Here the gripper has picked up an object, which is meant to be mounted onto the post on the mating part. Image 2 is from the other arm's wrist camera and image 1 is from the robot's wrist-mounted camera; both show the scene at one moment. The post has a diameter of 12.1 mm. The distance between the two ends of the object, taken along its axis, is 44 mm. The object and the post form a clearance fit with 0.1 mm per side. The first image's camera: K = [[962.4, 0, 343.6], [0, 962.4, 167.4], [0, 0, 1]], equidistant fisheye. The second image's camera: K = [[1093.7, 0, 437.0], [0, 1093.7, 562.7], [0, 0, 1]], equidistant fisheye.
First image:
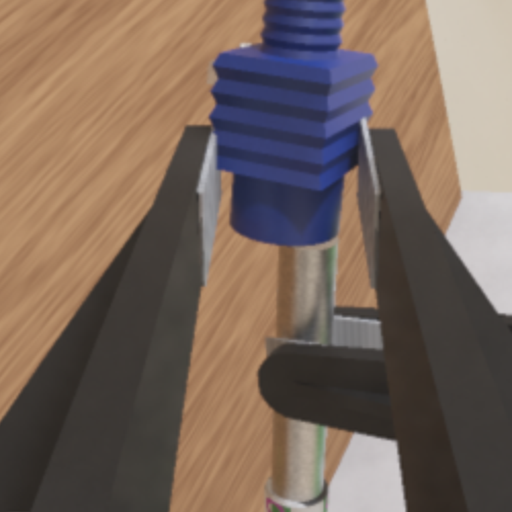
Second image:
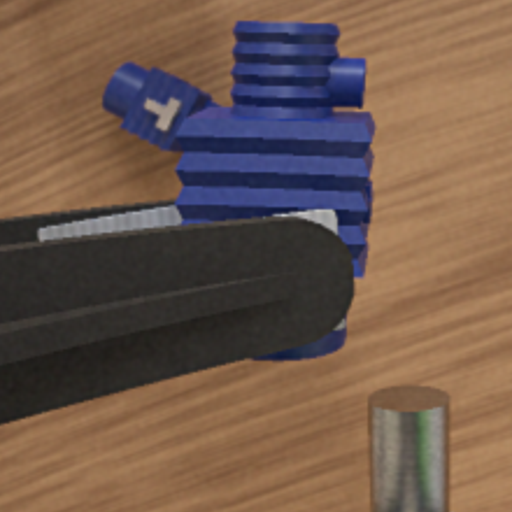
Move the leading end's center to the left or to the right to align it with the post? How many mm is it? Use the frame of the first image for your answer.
Right, 4.8 mm

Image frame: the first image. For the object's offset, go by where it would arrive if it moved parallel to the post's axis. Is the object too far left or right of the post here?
left

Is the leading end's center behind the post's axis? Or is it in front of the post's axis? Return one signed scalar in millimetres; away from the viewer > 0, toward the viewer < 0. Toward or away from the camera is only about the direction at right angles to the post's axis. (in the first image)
-18.2

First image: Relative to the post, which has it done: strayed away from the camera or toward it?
toward

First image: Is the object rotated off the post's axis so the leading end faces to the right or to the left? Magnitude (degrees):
Left, 2.5°

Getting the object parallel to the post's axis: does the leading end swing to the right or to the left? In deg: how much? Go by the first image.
Right, 2.5°

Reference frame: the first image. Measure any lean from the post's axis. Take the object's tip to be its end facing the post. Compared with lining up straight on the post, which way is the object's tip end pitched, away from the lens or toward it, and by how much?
Toward the lens, 3.7°
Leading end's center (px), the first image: (284, 227)
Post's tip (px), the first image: (308, 238)
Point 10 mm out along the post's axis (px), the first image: (311, 191)
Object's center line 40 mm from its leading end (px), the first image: (304, 6)
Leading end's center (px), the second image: (274, 340)
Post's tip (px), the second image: (409, 398)
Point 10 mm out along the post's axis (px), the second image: (408, 331)
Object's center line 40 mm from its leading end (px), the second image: (285, 53)
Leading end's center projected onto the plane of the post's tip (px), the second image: (278, 405)
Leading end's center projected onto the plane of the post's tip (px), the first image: (282, 275)
